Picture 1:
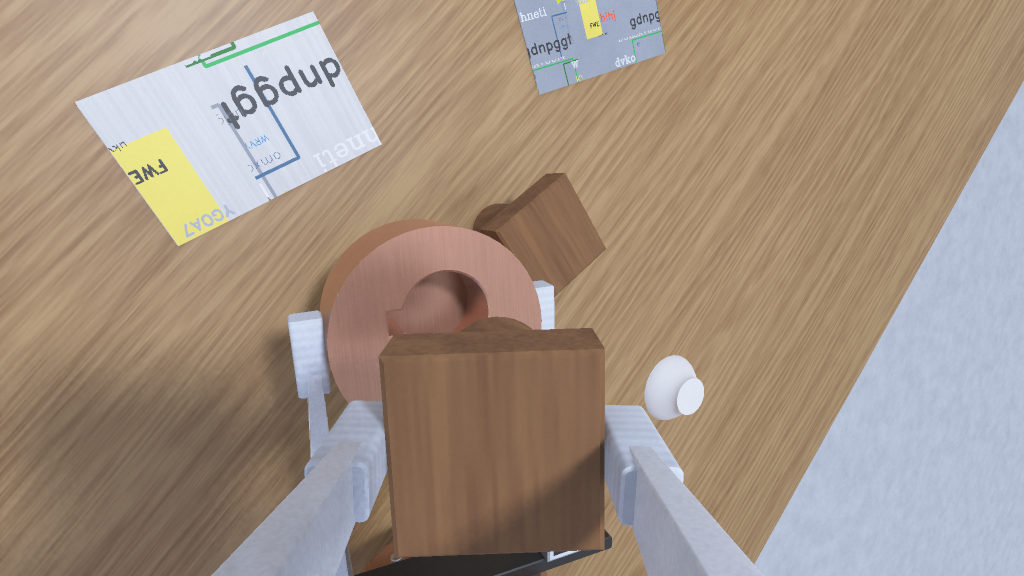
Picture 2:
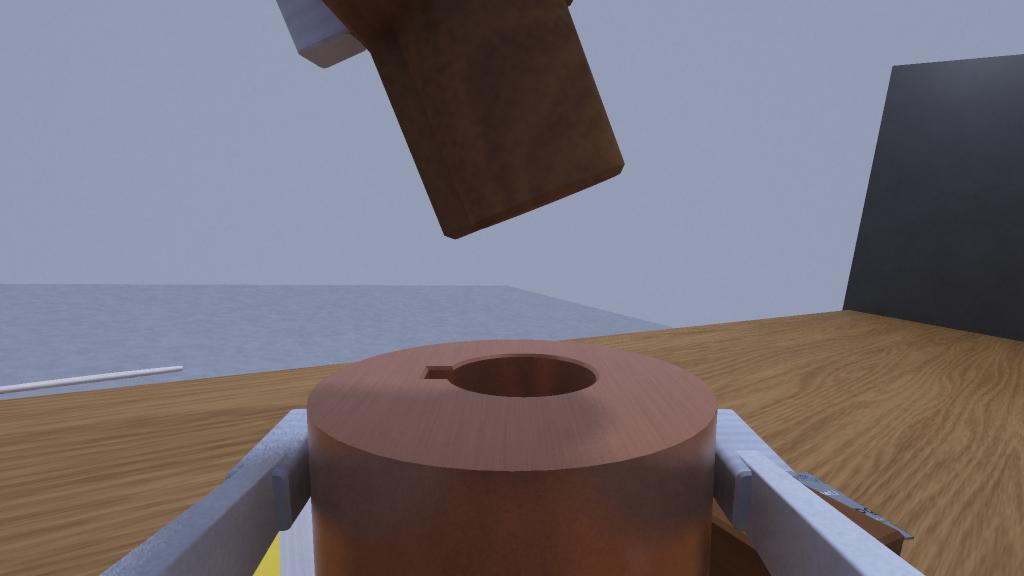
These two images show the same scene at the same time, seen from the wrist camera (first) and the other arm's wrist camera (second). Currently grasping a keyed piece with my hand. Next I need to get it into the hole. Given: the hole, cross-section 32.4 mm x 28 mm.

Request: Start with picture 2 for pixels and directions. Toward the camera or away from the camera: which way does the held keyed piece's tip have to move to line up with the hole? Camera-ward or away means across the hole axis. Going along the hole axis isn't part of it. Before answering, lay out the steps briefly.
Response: Picture 2: tip at [549, 202], hole at [522, 372]
Picture 1: tip at [498, 366], hole at [447, 315]
Let g be the gap along the axis, d the offset away from picture 2's camera, and s the offset to the right in picture 2
s ≈ 4.7 mm
In picture 2 it looks 28.6 mm out along the axis: 0.96 g + 0.28 d - 0.01 s = 28.6
In picture 1 it looks 18.9 mm out along the axis: 0.35 g - 0.64 d + 0.68 s = 18.9
Solving: g = 31.9 mm, d = -7.1 mm
=> Away

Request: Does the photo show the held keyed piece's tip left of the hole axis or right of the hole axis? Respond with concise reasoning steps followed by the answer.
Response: Tip at [549, 202], hole at [522, 372]
Gap along the axis ≈ 31.9 mm
Pushed straight in, it lands at [547, 383]
Its miss has a component of 25.3 px right
Scale that way ≈ 5.43 px/mm
Offset = 25.3 / 5.43 = 4.7 mm
=> Right

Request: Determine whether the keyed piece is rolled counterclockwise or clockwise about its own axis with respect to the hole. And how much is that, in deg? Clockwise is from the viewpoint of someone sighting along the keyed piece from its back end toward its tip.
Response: 1° clockwise

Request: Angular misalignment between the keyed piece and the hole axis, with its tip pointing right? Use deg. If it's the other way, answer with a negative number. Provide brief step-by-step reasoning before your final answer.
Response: Tip at [549, 202]
30 mm back along its center line: [483, 30]
If it were straight, that would be at [550, 16]
The difference has a component of 67.0 px left
At about 6.1 px/mm, that's 67.0 / 6.1 = 11.0 mm
Its back end leans asin(11.0 / 30) = 22° that way, so its tip points right
=> 22

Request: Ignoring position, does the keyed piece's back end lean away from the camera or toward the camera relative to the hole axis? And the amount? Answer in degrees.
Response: 0°
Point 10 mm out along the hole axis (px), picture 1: [456, 323]
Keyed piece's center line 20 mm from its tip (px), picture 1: [497, 394]
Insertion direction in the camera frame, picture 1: [-0.38, -0.17, 0.91]
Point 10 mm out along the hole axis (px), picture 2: [522, 320]
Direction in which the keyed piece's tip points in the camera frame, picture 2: [0.37, 0.93, 0.10]
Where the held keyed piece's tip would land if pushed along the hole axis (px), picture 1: [462, 335]

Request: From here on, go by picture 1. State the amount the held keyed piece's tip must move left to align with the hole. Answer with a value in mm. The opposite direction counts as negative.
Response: 4.8

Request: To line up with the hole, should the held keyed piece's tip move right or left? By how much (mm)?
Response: 4.8 mm left
